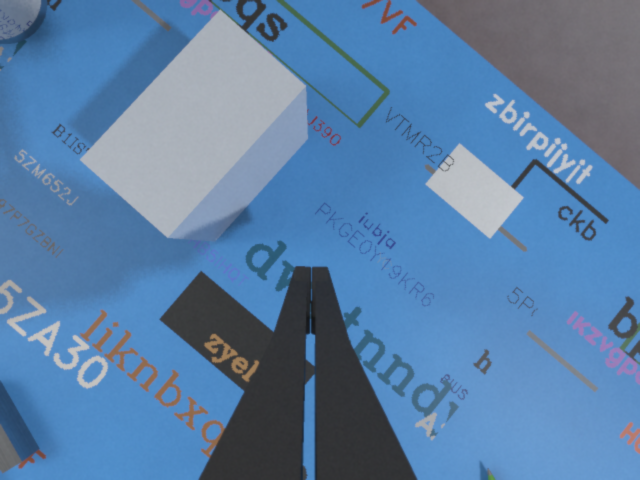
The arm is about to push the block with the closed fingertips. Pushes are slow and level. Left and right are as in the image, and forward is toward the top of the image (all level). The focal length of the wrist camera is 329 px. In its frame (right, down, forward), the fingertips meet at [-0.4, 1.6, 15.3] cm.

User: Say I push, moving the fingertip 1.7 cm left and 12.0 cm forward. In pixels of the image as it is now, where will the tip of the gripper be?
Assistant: [274, 20]

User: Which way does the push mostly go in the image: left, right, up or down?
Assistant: up

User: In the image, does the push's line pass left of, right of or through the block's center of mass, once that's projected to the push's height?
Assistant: Right of it

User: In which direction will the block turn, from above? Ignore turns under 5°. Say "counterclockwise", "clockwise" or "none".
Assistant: counterclockwise
